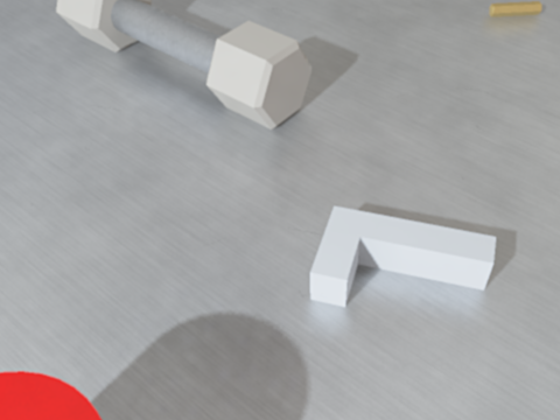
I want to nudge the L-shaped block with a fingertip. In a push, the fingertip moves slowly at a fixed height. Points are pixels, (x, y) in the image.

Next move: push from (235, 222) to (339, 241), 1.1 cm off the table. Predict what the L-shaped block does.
It slides along with almost no turn.
